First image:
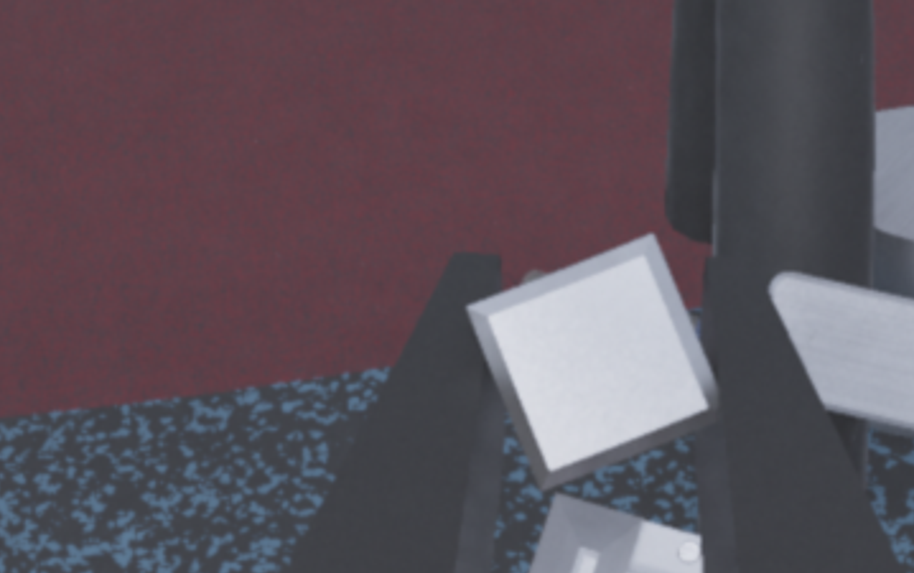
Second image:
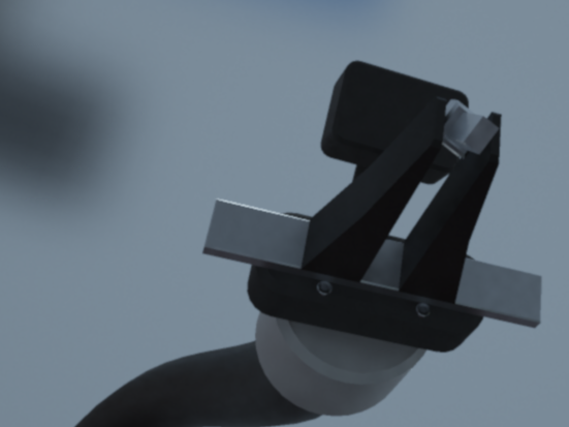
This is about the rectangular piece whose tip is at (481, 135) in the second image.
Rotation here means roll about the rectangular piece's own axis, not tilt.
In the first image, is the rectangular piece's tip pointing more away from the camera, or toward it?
away
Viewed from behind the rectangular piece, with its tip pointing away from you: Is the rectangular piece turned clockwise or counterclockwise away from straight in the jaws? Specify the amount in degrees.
counterclockwise, 23°
